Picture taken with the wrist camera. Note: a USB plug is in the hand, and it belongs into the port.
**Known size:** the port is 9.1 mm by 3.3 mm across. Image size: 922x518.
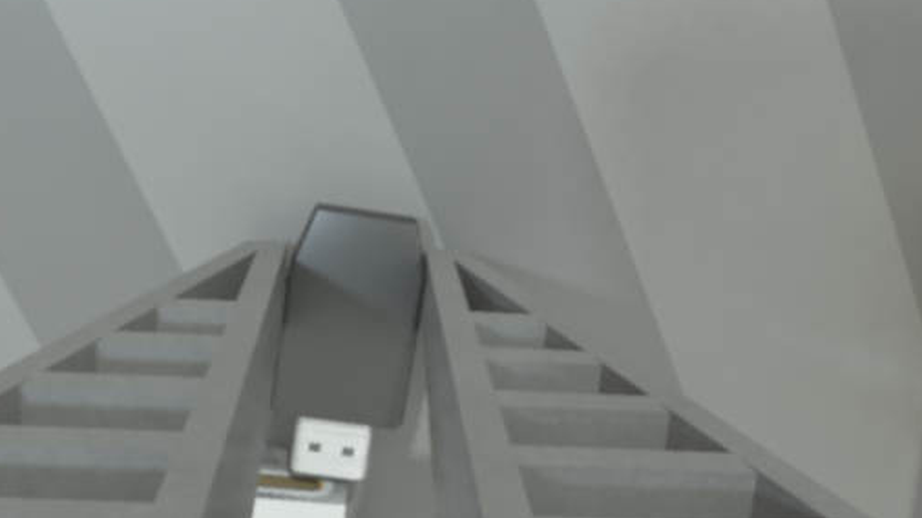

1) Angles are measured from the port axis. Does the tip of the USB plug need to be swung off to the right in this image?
Yes.
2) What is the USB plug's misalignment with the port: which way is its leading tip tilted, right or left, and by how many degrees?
Left, 4 degrees
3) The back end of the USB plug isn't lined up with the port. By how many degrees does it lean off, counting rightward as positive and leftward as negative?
+4°
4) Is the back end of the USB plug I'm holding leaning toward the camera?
No.
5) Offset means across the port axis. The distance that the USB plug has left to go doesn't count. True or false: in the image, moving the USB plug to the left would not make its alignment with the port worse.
True
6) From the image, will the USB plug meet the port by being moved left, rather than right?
Yes
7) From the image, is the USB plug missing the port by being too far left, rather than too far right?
No
